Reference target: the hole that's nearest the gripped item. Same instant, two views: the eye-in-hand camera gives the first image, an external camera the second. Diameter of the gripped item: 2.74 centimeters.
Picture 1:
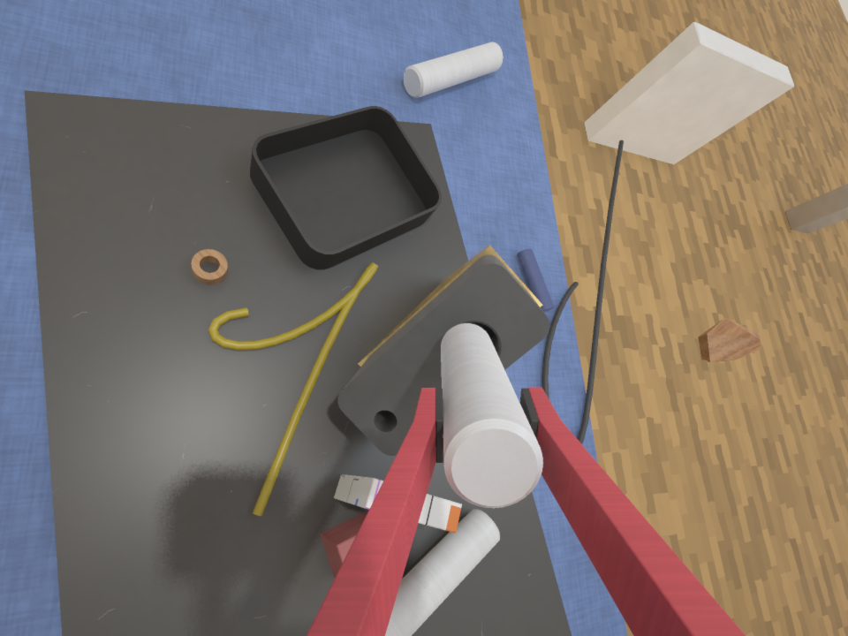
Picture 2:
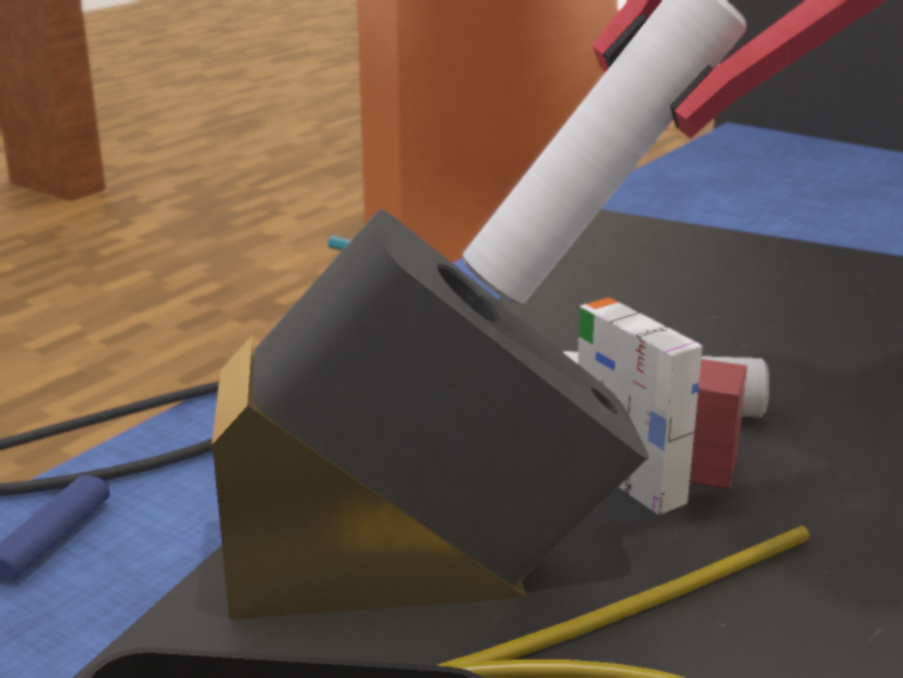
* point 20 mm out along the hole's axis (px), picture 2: (507, 252)
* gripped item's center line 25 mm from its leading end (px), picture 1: (469, 361)
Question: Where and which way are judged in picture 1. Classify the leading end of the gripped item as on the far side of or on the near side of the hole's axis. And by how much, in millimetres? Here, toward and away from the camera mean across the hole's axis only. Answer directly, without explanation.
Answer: 2.4 mm to the near side
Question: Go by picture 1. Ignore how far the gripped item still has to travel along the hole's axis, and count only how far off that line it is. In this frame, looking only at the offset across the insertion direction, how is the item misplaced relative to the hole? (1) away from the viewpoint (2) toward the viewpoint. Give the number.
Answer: 2
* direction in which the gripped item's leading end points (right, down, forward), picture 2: [-0.61, 0.76, 0.22]
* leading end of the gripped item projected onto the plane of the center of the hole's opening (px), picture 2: (473, 300)
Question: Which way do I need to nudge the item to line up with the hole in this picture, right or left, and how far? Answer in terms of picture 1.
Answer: Right, 4.2 mm
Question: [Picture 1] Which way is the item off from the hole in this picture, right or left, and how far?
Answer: Left, 4.2 mm
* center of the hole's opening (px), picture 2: (468, 293)
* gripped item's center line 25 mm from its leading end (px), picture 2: (535, 226)
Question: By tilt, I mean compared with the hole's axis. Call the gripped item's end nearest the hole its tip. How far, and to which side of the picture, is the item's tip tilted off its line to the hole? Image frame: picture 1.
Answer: 4.9° to the left
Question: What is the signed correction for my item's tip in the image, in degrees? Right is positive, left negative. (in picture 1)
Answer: 4.9°
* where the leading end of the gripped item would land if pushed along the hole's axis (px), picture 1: (466, 342)
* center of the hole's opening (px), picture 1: (473, 347)
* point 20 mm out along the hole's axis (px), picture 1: (473, 357)
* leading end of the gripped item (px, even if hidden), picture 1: (466, 347)
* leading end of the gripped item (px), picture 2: (490, 282)
